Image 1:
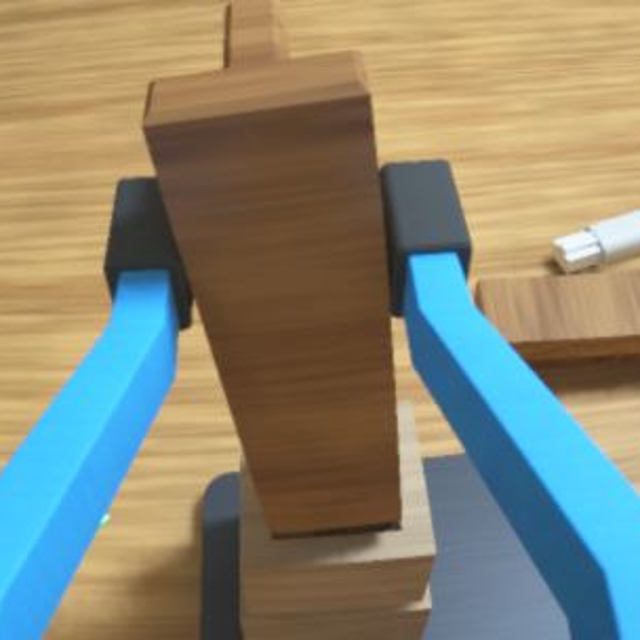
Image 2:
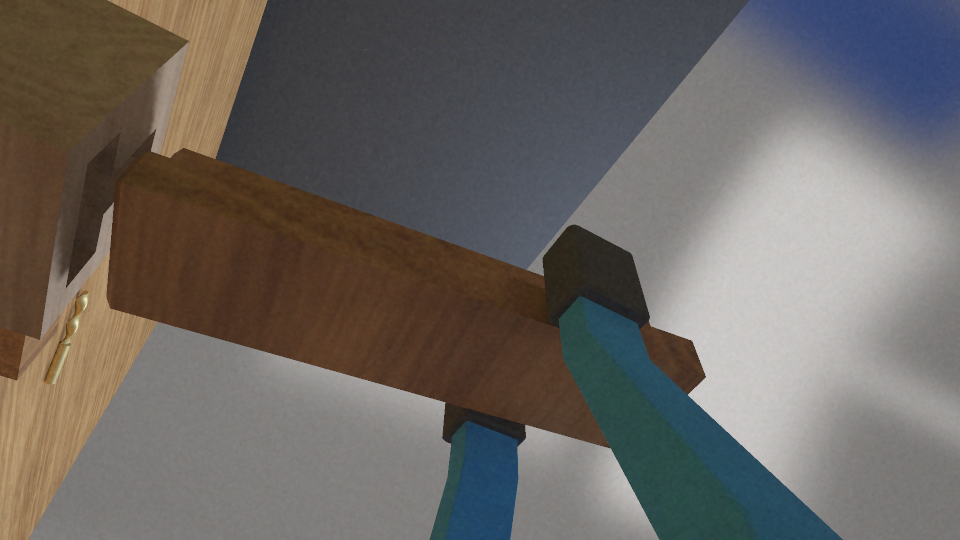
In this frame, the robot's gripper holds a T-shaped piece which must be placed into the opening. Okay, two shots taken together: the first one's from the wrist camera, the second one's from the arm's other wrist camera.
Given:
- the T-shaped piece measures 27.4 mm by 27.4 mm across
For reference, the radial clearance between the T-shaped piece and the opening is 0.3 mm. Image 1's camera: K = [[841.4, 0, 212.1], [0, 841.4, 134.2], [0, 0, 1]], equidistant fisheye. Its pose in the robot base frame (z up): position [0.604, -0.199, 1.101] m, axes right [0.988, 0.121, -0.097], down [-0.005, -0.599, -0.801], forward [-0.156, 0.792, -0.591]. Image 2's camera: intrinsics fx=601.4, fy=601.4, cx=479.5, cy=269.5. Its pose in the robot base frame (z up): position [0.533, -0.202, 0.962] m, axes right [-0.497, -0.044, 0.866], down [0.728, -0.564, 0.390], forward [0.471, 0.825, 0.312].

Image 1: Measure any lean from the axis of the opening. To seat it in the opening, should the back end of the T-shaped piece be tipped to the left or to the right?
right
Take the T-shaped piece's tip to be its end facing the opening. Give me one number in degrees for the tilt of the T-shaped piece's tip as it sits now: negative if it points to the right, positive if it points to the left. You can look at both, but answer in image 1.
-6°
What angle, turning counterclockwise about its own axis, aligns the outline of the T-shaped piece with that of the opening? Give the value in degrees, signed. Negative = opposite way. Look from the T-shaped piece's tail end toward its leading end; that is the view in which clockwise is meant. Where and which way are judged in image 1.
1
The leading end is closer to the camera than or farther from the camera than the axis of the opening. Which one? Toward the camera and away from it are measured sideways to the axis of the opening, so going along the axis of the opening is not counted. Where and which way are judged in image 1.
closer
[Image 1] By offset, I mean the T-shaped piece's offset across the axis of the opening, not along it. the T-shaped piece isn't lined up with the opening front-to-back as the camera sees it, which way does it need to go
back, away from the camera
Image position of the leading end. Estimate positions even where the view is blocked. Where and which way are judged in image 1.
[333, 475]
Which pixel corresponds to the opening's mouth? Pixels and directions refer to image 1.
[332, 481]
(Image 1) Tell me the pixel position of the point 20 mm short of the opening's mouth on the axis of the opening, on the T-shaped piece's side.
[333, 433]
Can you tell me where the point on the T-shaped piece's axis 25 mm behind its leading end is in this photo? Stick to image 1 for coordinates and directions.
[321, 412]
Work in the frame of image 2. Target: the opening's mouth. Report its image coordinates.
[117, 184]
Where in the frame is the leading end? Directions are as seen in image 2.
[144, 201]
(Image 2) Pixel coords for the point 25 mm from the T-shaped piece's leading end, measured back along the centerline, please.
[285, 247]
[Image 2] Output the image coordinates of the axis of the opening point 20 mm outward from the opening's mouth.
[231, 231]
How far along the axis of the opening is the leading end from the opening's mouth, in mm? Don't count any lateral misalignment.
5 mm
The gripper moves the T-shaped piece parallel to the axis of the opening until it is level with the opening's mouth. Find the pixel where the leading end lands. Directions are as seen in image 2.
[113, 188]
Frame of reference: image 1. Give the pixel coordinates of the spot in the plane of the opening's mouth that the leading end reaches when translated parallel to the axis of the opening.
[332, 486]
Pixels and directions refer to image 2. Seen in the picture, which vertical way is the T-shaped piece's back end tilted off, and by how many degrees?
Up, 5°
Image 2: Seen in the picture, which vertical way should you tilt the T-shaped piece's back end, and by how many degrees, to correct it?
Down, 5°
